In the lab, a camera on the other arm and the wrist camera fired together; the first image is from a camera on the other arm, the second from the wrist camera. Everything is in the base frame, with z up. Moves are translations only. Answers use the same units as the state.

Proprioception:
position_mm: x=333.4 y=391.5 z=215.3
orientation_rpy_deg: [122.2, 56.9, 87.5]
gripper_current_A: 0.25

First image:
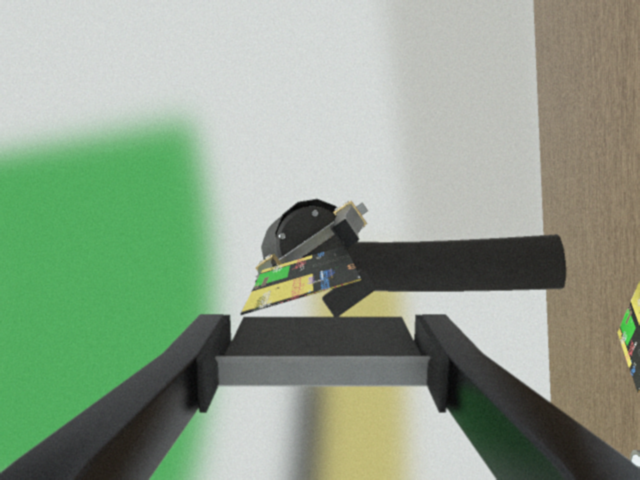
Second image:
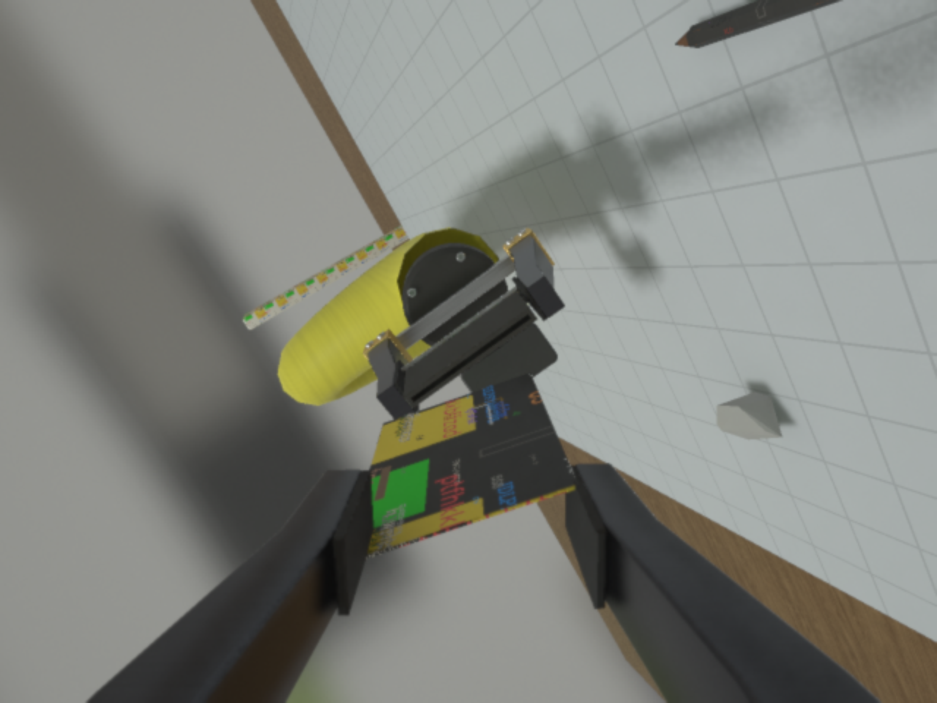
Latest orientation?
[122.2, 56.9, 87.5]

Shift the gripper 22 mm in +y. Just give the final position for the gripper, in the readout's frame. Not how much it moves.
x=333.4 y=413.5 z=215.3
